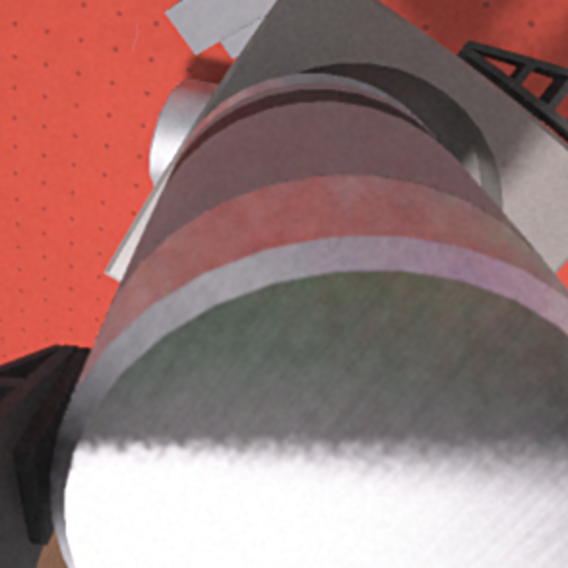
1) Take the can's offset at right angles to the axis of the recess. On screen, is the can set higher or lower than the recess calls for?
higher
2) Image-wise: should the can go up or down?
Down
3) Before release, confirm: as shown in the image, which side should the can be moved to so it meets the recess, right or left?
Right
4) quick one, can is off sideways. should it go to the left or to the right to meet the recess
to the right
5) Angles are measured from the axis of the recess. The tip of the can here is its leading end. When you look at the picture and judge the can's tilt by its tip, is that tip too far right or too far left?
The tip is too far left.
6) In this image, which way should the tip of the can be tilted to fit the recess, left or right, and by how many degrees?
Right, 2 degrees
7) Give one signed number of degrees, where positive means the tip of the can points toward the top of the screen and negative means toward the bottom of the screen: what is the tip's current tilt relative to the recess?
4
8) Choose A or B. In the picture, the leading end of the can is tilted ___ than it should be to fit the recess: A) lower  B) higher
B
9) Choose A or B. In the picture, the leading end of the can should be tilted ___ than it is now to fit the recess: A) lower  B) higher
A
